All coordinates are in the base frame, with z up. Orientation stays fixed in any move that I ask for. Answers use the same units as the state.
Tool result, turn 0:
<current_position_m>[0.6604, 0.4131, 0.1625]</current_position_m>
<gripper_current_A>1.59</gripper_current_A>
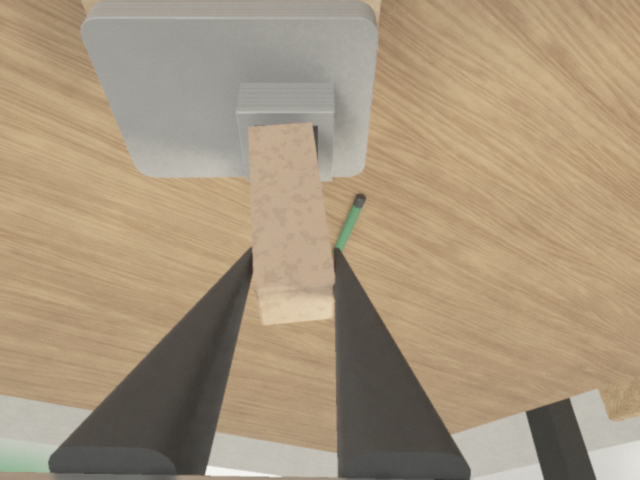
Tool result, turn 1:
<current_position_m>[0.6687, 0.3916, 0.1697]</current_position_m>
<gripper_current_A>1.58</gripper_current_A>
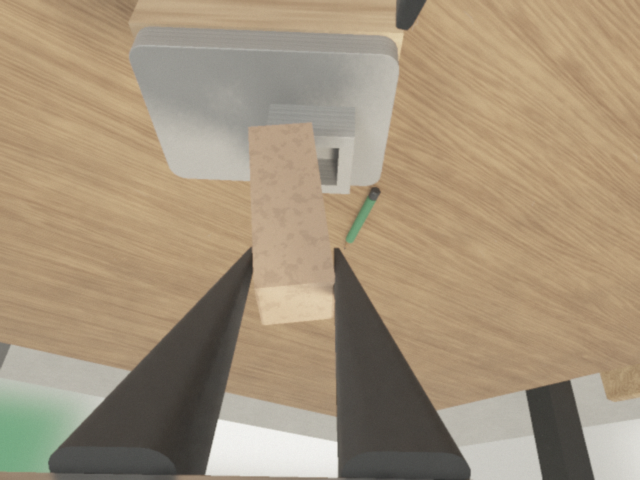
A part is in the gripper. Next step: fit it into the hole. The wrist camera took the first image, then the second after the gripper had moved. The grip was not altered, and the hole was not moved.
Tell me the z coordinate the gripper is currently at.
0.1697

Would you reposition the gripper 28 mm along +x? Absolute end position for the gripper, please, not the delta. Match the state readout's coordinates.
[0.6967, 0.3916, 0.1697]
